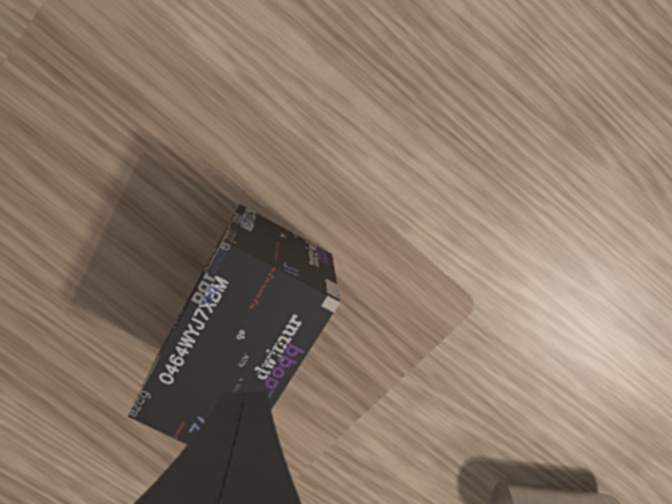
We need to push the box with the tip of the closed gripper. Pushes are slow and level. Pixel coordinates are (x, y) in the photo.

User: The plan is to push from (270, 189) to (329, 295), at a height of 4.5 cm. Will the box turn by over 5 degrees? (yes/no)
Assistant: yes
